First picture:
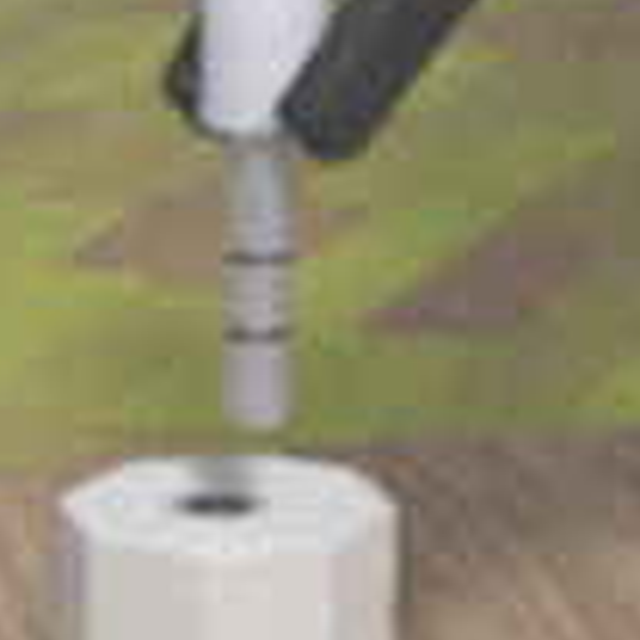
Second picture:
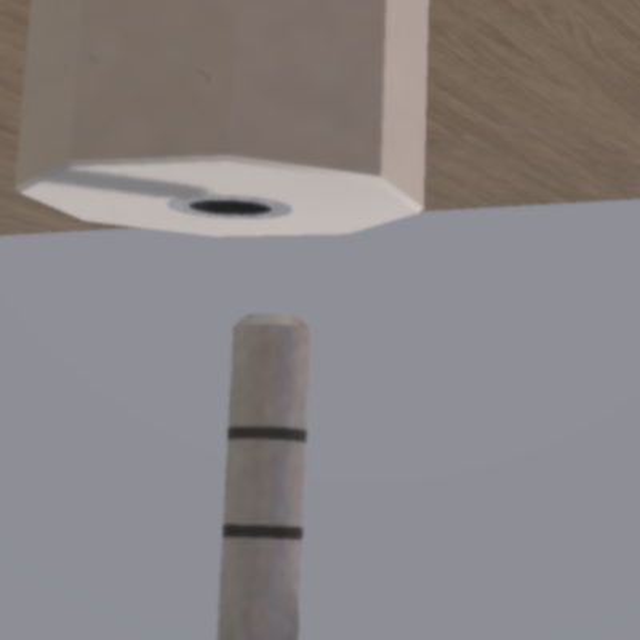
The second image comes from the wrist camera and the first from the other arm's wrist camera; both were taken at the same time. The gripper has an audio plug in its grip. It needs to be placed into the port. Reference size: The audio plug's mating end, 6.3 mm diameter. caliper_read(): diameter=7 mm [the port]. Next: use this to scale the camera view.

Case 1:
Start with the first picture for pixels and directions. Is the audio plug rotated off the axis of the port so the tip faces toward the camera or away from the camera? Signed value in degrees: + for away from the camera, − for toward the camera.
0
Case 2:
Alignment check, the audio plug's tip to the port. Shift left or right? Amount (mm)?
Left, 3.8 mm
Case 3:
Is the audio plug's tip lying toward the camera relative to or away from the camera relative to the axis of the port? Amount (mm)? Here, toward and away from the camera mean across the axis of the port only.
Toward, 1.9 mm
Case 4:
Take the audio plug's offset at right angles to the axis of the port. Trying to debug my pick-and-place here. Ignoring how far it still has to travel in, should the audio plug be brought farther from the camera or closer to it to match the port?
Farther
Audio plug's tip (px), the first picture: (256, 421)
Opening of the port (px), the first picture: (216, 505)
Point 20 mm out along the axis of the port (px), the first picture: (219, 311)
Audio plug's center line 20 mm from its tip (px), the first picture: (260, 222)
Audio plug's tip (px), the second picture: (272, 317)
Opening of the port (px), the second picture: (230, 207)
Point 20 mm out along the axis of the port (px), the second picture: (217, 451)
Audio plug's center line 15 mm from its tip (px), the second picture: (263, 506)
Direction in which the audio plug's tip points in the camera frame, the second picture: [0.03, -0.96, 0.28]
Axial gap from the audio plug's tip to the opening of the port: 9.2 mm
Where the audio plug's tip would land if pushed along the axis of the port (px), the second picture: (277, 205)
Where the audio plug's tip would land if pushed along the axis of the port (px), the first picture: (255, 510)
